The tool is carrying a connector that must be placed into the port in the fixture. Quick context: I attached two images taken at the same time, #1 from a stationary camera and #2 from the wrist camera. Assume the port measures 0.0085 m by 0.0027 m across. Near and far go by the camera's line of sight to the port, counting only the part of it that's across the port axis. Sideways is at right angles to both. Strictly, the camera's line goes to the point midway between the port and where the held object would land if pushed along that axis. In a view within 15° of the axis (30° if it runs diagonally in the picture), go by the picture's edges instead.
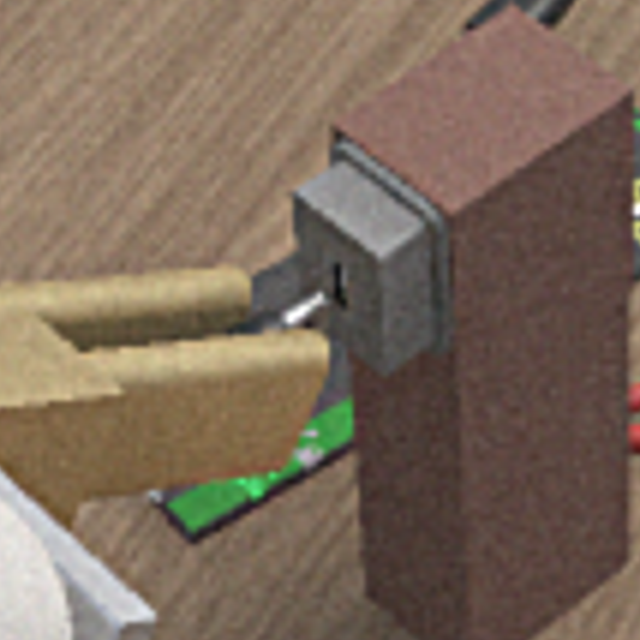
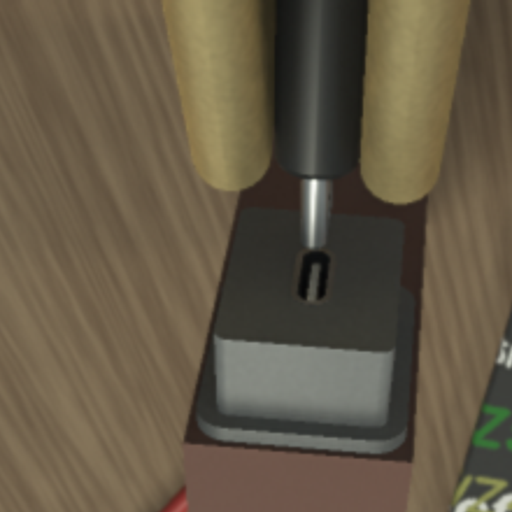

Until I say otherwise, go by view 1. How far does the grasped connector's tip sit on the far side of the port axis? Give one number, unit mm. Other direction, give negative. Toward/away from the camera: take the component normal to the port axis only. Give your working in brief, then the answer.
View 1: tip at (323, 315), port at (339, 284)
View 2: tip at (315, 226), port at (313, 275)
Let g be the gap along the axis, d the offset away from view 1's camera, and s the offset downward in view 1
s ≈ 2.0 mm
In view 1 it looks 3.8 mm out along the axis: 0.91 g + 0.42 d = 3.8
In view 2 it looks 0.0 mm across the axis (right is positive): 0.64 d - 0.77 s = 0.0
Solving: g = 3.1 mm, d = 2.4 mm
Final answer: +2.4
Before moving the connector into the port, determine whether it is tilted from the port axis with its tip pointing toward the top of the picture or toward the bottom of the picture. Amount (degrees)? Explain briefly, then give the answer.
Tip at (323, 315)
10 mm back along its center line: (262, 356)
If it were straight, that would be at (262, 356)
The difference has a component of 0.0 px toward the top of the picture
At about 8.06 px/mm, that's 0.0 / 8.06 = 0.0 mm
Its back end leans asin(0.0 / 10) = 0° that way
Final answer: 0 deg
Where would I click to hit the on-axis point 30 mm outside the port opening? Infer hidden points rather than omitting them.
(154, 411)
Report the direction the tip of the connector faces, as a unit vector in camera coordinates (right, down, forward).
[0.74, -0.48, 0.46]
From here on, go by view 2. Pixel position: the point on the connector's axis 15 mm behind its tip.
(323, 47)
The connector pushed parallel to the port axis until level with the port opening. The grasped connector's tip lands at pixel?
(314, 257)
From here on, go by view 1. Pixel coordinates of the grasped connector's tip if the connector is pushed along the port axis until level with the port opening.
(341, 302)
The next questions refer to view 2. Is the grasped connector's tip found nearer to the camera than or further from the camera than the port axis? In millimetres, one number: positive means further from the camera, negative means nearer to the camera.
+3.1
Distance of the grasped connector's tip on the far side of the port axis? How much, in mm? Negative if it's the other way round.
+3.1
